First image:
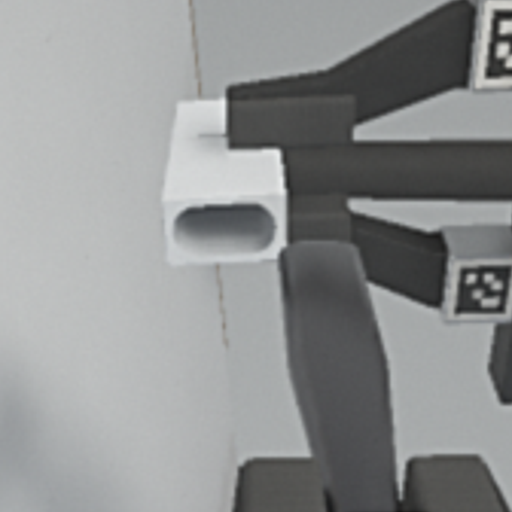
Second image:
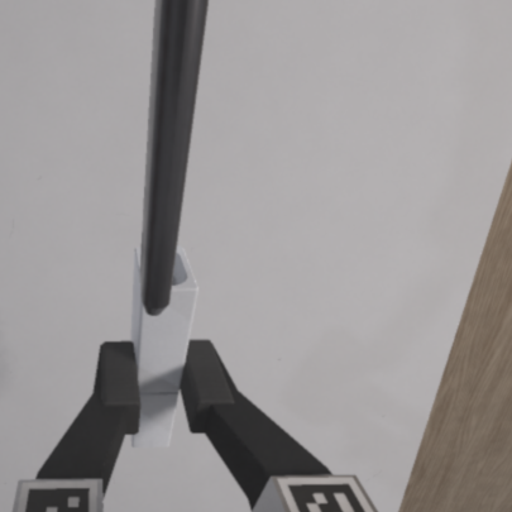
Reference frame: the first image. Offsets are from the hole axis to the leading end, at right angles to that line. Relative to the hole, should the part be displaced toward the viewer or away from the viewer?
Toward the viewer
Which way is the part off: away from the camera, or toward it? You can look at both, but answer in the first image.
away
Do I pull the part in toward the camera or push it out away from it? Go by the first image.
Pull it in toward the camera, 6 mm.
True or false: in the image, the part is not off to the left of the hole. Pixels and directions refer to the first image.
True
